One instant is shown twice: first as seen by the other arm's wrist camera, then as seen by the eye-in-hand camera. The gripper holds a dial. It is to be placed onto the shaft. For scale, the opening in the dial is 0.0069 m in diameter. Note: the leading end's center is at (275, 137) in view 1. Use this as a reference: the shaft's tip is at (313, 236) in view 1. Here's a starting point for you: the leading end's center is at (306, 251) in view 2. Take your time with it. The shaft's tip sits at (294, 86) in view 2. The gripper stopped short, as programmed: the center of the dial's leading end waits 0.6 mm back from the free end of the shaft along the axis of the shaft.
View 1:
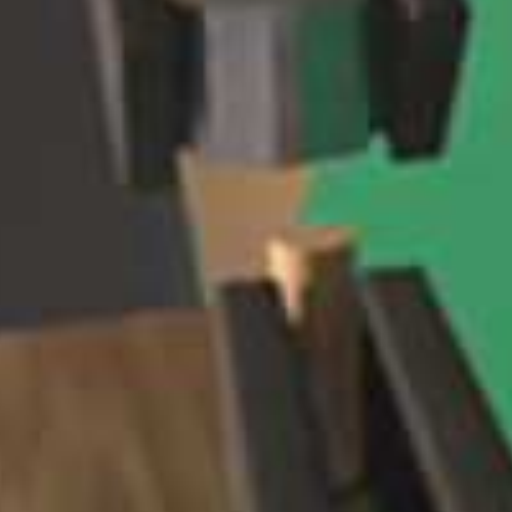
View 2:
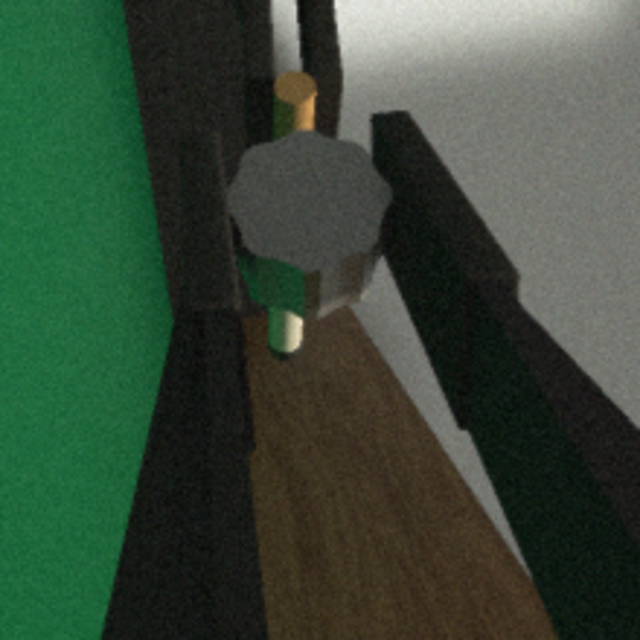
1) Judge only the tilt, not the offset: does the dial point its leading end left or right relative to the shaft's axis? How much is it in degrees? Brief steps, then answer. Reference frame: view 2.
Leading end at (306, 251)
10 mm back along its center line: (307, 215)
If it were straight, that would be at (309, 217)
The difference has a component of 2.3 px left
At about 7.66 px/mm, that's 2.3 / 7.66 = 0.3 mm
Its back end leans asin(0.3 / 10) = 2° that way, so its leading end points right
So: 2 degrees right
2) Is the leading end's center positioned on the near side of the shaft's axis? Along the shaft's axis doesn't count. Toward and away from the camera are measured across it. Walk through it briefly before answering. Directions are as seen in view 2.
View 2: leading end at (306, 251), shaft at (294, 86)
View 1: leading end at (275, 137), shaft at (313, 236)
Let g be the gap along the axis, d the offset away from view 2's camera, and s the offset to the right in view 2
s ≈ 3.2 mm
In view 2 it looks -23.1 mm out along the axis: 0.61 g + 0.8 d - 0.02 s = -23.1
In view 1 it looks 10.0 mm out along the axis: 0.95 g - 0.32 d = 10.0
Solving: g = 0.7 mm, d = -29.3 mm
So: yes
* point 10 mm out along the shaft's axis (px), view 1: (307, 113)
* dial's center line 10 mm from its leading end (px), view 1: (273, 36)
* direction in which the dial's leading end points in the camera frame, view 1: [0.05, 0.92, 0.39]
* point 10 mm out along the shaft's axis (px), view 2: (296, 46)
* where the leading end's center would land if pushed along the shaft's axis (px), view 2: (306, 252)
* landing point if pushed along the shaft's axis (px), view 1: (276, 143)
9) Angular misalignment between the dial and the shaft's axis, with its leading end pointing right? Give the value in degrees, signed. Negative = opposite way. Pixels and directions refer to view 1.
-2
